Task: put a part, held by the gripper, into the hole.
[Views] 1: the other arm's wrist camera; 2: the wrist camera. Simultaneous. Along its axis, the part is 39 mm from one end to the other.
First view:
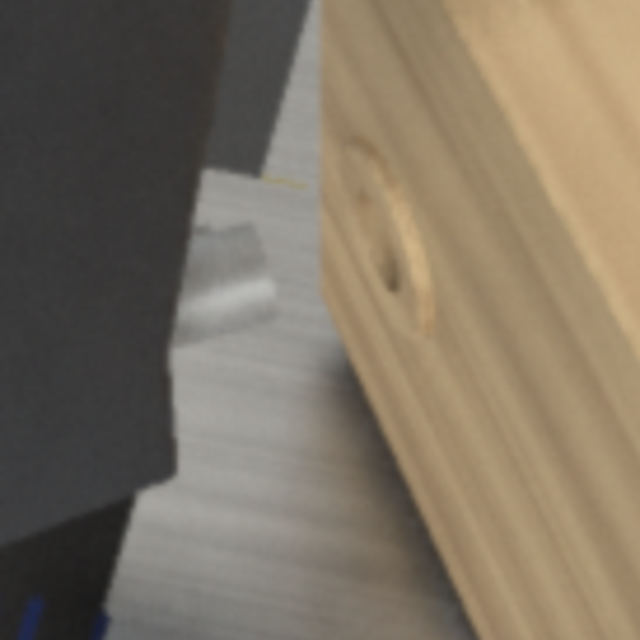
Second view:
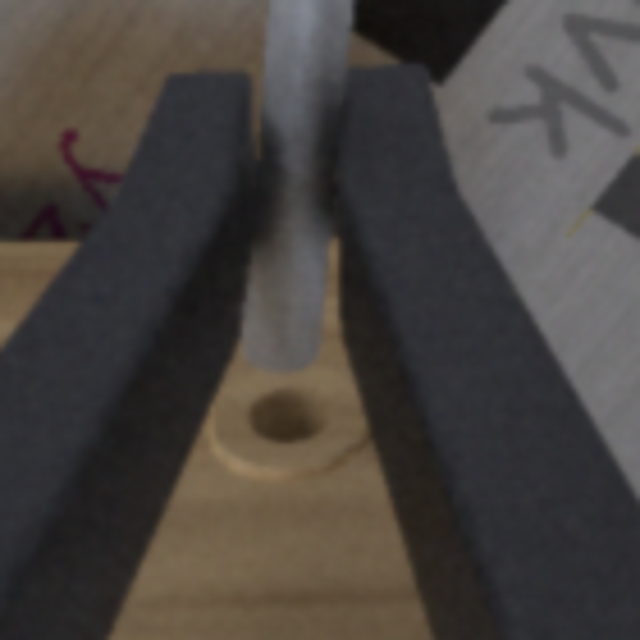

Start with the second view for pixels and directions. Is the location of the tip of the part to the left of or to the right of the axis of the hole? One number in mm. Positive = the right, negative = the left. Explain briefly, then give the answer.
Tip at [281, 347], hole at [290, 414]
Gap along the axis ≈ 9.4 mm
Pushed straight in, it lands at [282, 433]
Its miss has a component of 9.1 px to the left
Scale that way ≈ 10.45 px/mm
Offset = 9.1 / 10.45 = 0.9 mm
=> -0.9
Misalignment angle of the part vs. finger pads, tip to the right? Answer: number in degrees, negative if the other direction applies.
-6
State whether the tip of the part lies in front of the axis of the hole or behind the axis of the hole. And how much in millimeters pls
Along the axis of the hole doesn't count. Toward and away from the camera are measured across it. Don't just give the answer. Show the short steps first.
The second view: tip at [281, 347], hole at [290, 414]
The first view: tip at [263, 271], hole at [377, 242]
Let g be the gap along the axis, d the offset away from the second view's camera, and s the offset to the right in the second view
s ≈ -0.9 mm
In the second view it looks 5.8 mm out along the axis: 0.79 g + 0.61 d = 5.8
In the first view it looks 8.6 mm out along the axis: 0.97 g + 0.19 d + 0.13 s = 8.6
Solving: g = 9.5 mm, d = -2.9 mm
=> in front, 2.9 mm
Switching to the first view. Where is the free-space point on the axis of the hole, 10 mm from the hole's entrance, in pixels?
[254, 285]
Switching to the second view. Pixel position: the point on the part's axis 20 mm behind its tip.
[297, 158]
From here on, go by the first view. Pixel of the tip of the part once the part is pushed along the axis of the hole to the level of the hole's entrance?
[382, 229]
